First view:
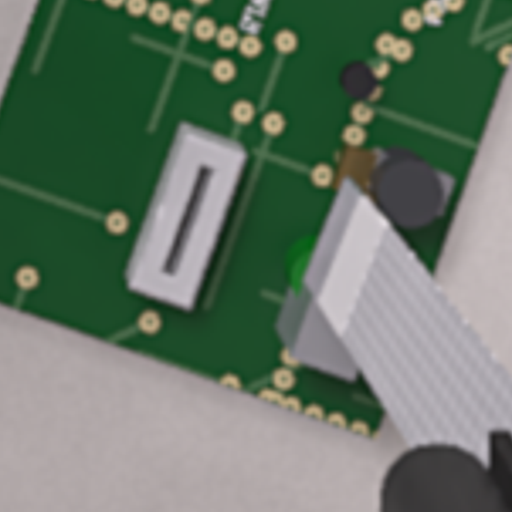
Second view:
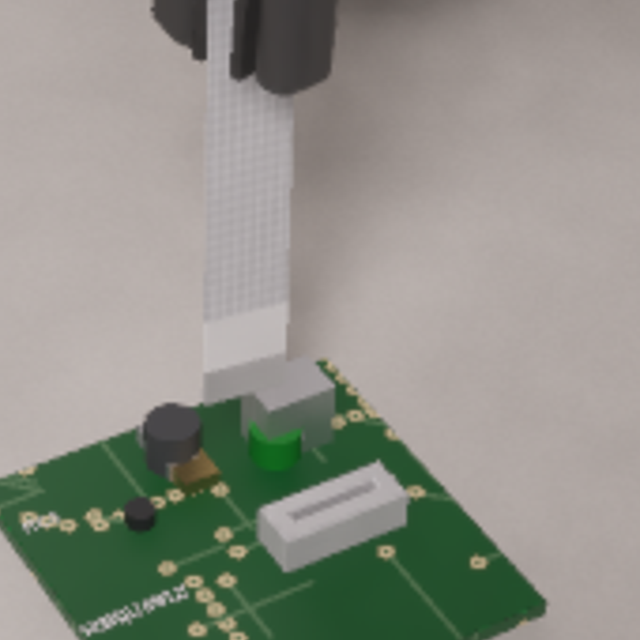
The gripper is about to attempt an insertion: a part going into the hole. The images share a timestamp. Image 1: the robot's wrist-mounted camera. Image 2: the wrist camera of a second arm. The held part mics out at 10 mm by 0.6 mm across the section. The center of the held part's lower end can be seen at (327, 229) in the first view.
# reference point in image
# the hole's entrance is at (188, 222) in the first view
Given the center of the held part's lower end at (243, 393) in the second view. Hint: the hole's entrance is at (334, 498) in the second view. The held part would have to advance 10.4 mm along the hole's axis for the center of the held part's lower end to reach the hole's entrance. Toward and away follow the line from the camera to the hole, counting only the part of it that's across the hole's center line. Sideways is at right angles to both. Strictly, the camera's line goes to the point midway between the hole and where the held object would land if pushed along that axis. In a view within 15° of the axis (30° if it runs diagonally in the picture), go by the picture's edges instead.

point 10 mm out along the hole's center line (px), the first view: (200, 254)
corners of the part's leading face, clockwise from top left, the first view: (345, 176), (351, 178), (309, 281), (303, 280)
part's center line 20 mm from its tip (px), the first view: (410, 345)
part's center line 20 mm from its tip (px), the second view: (247, 226)
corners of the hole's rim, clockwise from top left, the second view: (289, 512), (372, 478), (378, 485), (295, 519)
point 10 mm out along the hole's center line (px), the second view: (337, 431)
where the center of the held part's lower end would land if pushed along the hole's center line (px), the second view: (242, 463)
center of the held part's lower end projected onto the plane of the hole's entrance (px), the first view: (306, 198)
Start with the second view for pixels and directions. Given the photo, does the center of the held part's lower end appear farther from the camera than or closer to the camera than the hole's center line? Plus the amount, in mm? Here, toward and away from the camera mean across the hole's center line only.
5.1 mm farther
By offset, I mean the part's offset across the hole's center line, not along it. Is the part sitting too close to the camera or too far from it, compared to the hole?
Too far
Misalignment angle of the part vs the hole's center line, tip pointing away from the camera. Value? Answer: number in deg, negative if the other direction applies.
-11.2
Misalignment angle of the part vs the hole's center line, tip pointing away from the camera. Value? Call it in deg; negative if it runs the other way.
-11.2
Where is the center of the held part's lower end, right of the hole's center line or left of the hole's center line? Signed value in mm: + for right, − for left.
-10.2
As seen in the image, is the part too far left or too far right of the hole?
Too far left
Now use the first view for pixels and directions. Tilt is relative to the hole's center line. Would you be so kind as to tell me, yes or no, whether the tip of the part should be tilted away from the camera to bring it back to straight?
Yes
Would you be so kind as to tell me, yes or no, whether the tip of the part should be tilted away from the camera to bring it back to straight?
Yes
